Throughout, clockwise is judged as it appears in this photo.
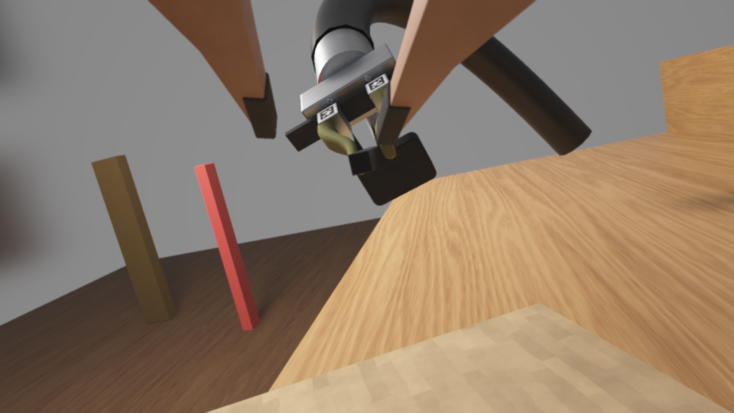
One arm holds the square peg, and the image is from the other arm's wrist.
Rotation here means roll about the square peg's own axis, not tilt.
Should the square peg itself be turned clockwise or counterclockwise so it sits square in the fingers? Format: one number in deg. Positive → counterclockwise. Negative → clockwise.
16
